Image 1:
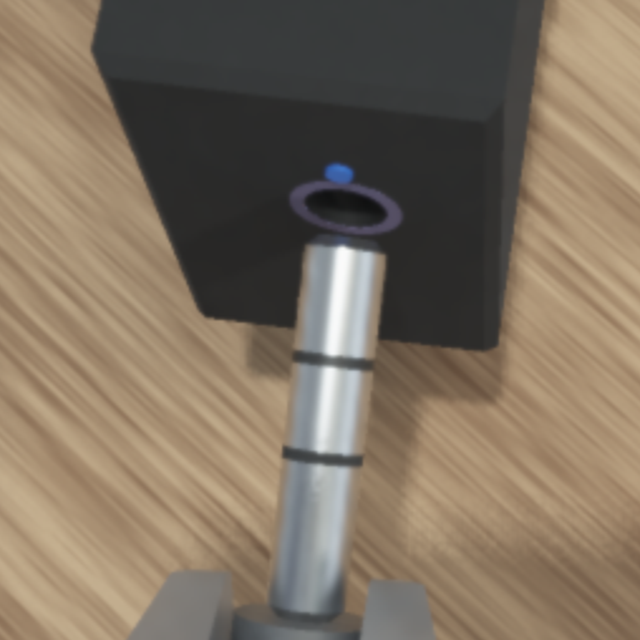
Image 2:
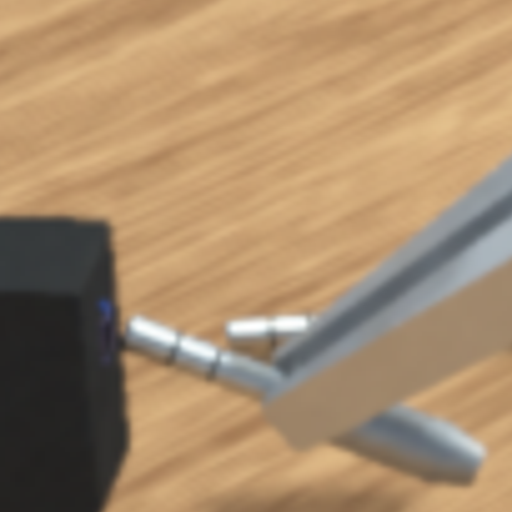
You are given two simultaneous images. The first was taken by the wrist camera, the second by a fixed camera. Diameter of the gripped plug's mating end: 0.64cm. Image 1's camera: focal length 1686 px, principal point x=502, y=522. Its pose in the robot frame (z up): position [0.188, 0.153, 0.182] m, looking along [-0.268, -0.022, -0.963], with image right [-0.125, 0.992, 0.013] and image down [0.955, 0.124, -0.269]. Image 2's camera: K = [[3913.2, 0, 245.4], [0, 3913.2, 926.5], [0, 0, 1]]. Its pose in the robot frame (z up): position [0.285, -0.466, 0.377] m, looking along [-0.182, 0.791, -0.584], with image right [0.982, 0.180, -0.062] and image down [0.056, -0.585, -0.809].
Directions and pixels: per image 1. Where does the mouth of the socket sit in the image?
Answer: x=345, y=208
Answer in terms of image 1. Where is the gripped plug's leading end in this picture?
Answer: x=347, y=238
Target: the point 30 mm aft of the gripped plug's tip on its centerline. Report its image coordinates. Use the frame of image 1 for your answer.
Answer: x=304, y=617
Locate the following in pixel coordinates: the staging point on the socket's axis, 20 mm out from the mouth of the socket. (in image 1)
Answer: x=306, y=447
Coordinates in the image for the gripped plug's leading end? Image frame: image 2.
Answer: x=124, y=330
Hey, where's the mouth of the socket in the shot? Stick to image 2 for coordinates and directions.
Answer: x=106, y=339
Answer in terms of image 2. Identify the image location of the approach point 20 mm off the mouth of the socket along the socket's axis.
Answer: x=218, y=342
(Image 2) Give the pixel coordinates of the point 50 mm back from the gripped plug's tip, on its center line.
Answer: x=389, y=433
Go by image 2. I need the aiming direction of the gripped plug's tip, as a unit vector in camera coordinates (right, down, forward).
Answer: [-0.93, -0.36, -0.05]
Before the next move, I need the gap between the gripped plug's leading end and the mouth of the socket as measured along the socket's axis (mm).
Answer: 3 mm
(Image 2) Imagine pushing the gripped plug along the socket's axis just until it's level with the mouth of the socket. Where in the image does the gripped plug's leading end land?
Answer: x=106, y=330
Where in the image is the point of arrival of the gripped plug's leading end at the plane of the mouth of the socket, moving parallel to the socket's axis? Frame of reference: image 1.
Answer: x=353, y=200
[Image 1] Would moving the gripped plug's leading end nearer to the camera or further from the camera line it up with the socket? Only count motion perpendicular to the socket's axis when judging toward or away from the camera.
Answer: Further
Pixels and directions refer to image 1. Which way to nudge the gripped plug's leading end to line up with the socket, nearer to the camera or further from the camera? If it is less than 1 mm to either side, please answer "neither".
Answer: Further
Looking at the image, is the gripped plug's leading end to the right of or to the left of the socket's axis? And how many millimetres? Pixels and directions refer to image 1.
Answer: 0 mm
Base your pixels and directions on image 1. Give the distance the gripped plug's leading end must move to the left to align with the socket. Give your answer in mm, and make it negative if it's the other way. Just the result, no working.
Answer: 0
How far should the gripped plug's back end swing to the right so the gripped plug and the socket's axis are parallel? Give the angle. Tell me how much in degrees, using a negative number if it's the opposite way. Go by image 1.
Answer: -3
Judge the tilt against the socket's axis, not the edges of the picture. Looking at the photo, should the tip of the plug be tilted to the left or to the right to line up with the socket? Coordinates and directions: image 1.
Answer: To the right.
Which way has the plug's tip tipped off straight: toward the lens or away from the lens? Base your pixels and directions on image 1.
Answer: Toward the lens, by 22°.
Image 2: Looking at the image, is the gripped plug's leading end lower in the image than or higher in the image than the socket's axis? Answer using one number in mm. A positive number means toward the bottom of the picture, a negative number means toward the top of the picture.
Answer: -2
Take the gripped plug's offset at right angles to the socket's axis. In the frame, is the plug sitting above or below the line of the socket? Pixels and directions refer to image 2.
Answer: Above
